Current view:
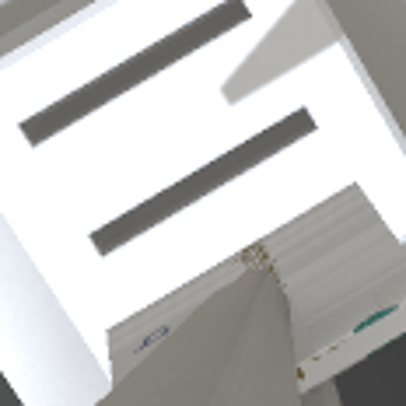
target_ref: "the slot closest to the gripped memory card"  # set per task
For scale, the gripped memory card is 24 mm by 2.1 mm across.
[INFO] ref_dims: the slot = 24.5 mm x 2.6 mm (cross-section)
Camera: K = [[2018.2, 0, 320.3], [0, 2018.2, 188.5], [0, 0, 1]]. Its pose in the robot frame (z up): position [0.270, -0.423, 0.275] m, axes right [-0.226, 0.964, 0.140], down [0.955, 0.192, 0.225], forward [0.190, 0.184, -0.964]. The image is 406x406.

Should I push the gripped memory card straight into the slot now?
Yes. It's lined up and straight, so guide it straight in.
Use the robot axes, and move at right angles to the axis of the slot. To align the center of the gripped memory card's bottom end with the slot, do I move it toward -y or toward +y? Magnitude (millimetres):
0 mm
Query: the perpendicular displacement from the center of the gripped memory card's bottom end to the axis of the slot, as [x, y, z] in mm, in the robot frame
[0.0, -0.1, 0.0]
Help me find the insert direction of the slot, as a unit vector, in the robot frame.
[0.00, 0.00, -1.00]
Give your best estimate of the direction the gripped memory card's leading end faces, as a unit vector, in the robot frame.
[0.00, 0.00, -1.00]
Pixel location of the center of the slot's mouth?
(204, 181)
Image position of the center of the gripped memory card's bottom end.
(237, 265)
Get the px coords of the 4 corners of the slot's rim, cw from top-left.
(88, 235), (305, 105), (318, 128), (102, 257)
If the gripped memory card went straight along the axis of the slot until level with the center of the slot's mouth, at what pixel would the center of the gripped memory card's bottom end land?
(205, 181)
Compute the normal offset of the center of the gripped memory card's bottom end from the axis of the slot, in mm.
0 mm
